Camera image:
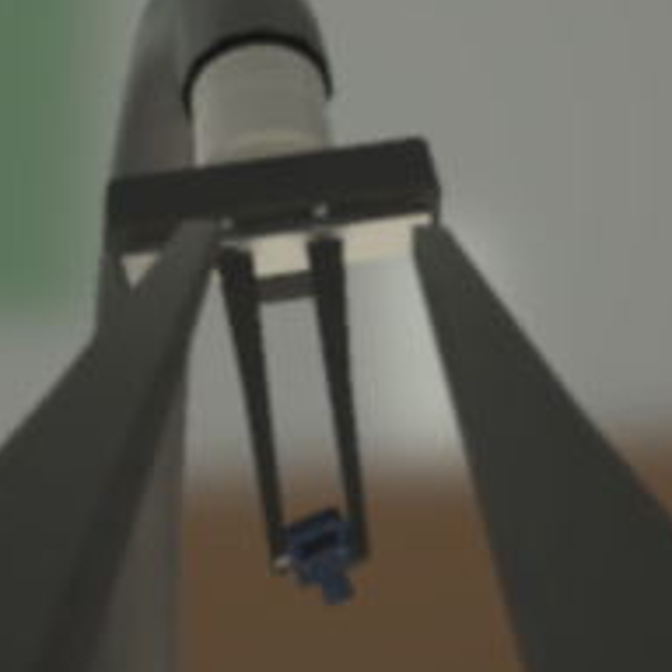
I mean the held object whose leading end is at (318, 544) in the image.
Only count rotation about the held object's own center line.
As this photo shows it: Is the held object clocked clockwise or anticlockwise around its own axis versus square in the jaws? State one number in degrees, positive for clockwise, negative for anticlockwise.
-14.2
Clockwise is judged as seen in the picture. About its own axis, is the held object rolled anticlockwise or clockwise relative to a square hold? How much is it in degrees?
Anticlockwise, 14.2°
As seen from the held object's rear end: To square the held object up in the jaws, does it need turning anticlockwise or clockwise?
Anticlockwise
